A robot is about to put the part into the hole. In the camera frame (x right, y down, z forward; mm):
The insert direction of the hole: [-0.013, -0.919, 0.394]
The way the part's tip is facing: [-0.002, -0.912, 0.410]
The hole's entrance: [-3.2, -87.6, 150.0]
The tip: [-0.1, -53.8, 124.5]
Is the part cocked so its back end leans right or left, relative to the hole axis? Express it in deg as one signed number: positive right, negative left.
-1
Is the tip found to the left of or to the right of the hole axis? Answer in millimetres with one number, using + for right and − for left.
2.6
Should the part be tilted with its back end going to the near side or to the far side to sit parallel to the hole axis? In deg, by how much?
1° to the far side
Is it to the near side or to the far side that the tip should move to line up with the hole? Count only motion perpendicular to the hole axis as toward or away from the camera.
Far side
